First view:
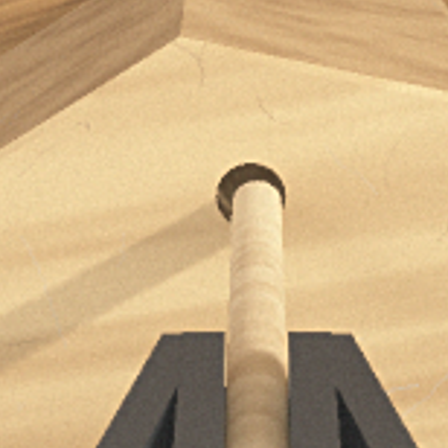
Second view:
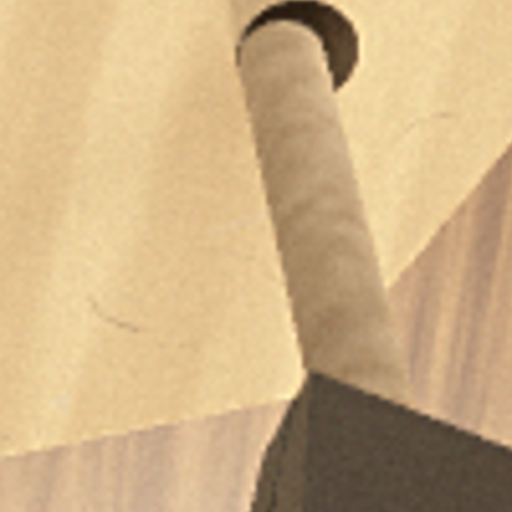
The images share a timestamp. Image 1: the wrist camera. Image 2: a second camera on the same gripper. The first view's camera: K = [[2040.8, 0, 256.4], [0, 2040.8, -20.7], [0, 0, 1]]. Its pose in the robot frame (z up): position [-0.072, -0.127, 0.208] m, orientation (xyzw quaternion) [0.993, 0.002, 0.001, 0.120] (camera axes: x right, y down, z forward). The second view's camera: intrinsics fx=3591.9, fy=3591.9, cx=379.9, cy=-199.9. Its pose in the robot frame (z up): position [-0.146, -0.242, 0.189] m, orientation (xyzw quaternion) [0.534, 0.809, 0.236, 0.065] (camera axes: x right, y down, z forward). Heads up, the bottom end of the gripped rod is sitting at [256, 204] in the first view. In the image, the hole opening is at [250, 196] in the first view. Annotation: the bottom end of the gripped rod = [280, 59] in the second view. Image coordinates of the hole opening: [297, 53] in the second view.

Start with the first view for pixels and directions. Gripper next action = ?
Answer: Move the gripped rod 0.7 mm closer to the camera. Then push it straight in.
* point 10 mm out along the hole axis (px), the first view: [250, 237]
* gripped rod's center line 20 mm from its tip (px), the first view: [256, 294]
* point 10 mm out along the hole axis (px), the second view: [325, 165]
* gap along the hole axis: 0.2 mm
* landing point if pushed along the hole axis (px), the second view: [280, 57]
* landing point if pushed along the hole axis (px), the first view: [256, 203]
